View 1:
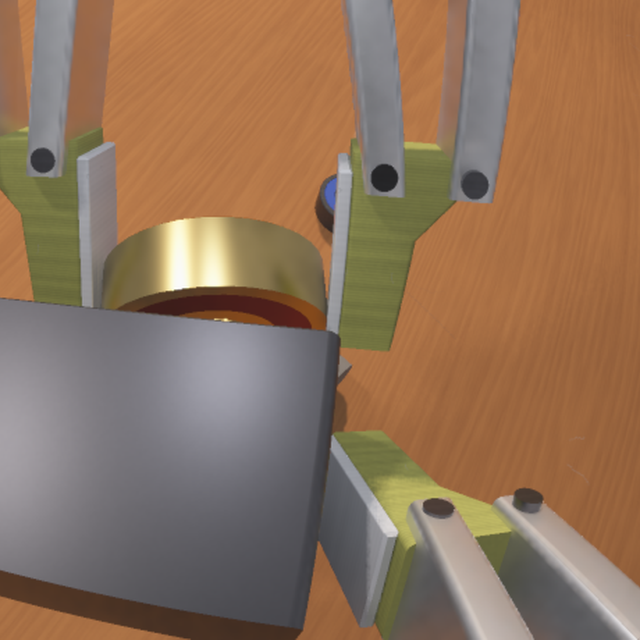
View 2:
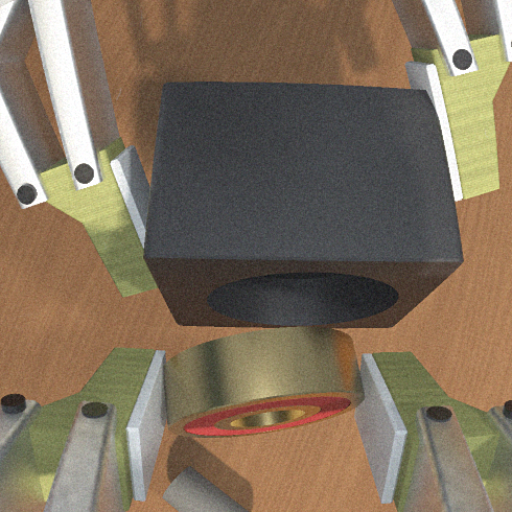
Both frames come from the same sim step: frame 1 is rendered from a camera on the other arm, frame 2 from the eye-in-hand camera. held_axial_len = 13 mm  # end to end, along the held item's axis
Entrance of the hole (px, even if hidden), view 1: (147, 391)
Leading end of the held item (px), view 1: (214, 336)
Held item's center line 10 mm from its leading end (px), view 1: (213, 288)
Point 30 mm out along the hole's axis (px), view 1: (178, 253)
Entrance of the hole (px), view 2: (302, 303)
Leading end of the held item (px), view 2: (258, 362)
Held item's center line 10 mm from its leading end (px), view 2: (265, 405)
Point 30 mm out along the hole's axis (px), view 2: (303, 436)
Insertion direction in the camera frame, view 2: [0.03, -0.92, 0.40]
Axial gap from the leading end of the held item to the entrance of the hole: 13.3 mm
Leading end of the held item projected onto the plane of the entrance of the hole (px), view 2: (259, 305)
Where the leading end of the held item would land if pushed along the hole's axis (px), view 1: (202, 401)

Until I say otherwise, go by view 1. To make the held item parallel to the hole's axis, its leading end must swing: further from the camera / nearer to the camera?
Nearer

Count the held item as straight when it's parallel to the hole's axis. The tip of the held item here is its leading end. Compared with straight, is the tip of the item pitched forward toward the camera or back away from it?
The tip is pitched back away from the camera.

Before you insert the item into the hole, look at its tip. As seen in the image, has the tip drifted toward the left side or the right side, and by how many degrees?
The right side, 10.5 degrees

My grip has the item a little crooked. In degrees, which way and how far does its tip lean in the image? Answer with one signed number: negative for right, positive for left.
-10.5°

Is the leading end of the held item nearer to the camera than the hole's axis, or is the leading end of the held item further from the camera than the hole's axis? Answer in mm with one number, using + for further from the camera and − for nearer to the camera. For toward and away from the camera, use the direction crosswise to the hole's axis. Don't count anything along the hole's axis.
-0.2
